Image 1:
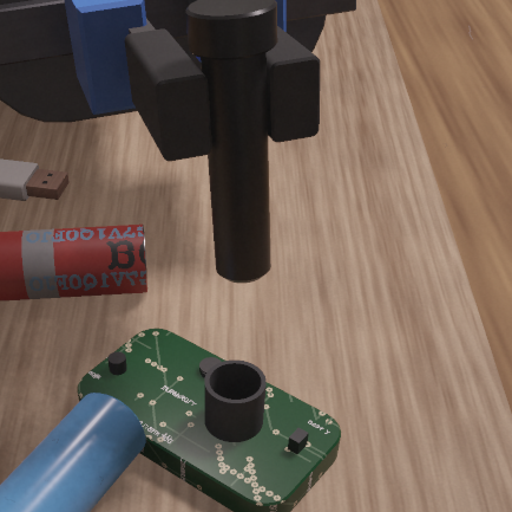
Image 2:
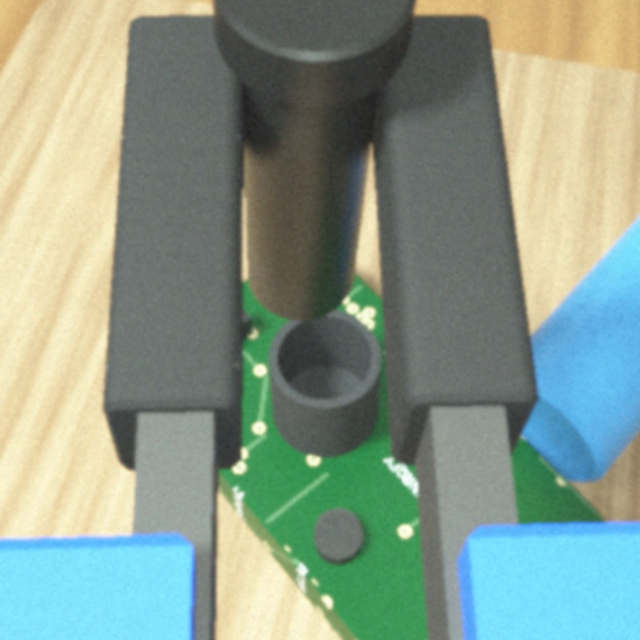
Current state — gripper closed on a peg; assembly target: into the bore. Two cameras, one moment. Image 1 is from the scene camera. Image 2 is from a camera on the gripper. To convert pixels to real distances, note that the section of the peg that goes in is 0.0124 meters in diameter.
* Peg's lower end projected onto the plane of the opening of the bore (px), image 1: (239, 363)
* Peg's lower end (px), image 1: (243, 272)
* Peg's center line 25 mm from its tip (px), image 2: (306, 165)
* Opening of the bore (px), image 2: (324, 357)
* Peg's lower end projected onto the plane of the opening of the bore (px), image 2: (305, 396)
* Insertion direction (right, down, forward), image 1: [0.01, 0.68, 0.74]
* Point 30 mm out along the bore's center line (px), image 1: (239, 282)
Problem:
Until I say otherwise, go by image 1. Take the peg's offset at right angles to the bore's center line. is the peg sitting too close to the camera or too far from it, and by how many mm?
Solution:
too far from the camera, 6.3 mm
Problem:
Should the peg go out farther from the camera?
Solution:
No
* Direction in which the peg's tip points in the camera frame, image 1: [0.08, 0.76, 0.64]
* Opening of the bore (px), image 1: (235, 381)
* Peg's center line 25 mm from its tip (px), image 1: (238, 164)
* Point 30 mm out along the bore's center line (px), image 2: (322, 224)
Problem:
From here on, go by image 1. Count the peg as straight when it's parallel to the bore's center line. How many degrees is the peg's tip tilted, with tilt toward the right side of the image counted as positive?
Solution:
5°
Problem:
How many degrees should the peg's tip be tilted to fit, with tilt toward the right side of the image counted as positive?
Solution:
-5°
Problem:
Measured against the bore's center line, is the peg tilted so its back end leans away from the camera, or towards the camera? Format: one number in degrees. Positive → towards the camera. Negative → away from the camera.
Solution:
-7
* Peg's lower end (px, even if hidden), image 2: (300, 275)
